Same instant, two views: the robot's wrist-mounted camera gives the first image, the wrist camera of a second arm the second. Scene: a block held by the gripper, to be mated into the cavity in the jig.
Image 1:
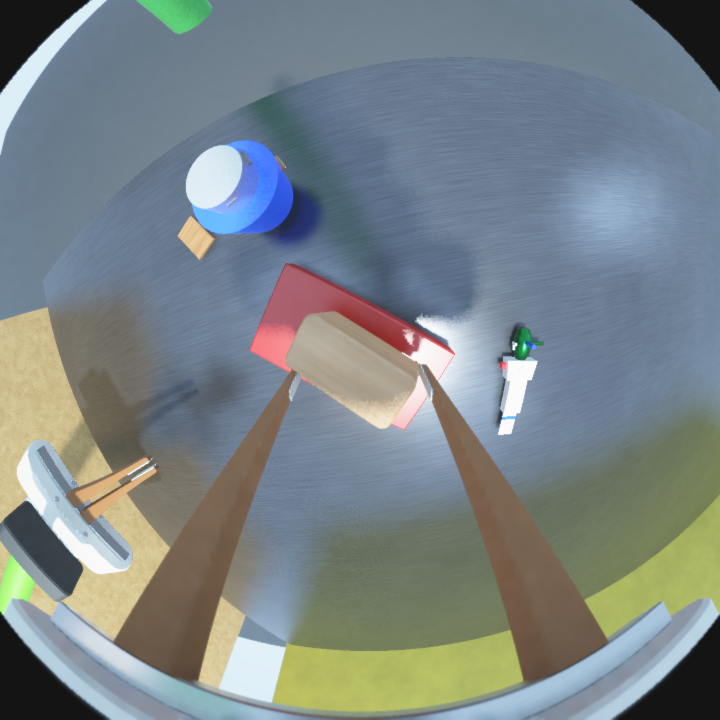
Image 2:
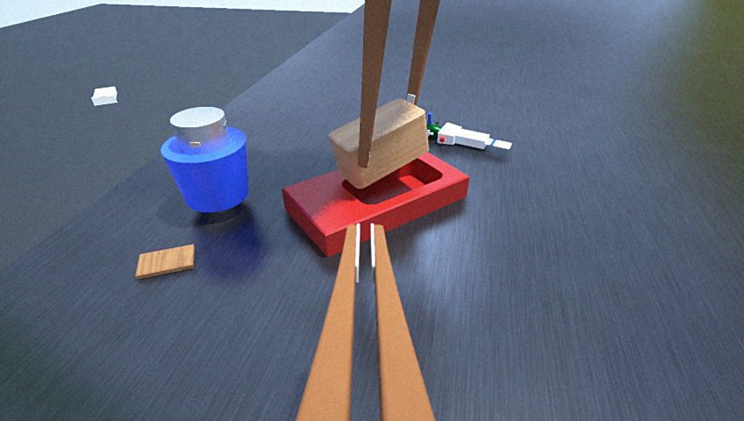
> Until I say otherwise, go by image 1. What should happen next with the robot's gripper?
Tilt the block's tail end 12° right and 3° away from the camera, pivoting on its leading end. Shift the block 6.7 mm away from the camera. Then slide it straight in.
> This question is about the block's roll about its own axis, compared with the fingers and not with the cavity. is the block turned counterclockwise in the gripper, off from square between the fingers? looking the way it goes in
no
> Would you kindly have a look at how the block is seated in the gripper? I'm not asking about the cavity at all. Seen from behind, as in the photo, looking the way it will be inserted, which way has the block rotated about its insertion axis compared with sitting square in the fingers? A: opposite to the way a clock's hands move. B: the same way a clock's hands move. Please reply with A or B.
B
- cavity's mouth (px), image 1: (361, 365)
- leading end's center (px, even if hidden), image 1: (363, 358)
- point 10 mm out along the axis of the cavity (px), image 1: (360, 372)
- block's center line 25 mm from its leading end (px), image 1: (346, 371)
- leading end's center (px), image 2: (384, 161)
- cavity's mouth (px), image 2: (392, 178)
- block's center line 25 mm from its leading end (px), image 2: (376, 124)
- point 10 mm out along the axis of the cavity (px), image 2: (393, 163)
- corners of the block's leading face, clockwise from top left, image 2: (339, 171), (405, 136), (429, 151), (359, 190)
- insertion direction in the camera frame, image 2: [0.01, 0.81, 0.58]
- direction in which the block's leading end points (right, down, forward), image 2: [0.19, 0.73, 0.66]
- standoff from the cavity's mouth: 9.2 mm
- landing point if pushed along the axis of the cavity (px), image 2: (383, 175)
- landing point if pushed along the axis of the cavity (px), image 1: (364, 353)
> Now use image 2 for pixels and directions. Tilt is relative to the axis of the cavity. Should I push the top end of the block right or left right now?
Right
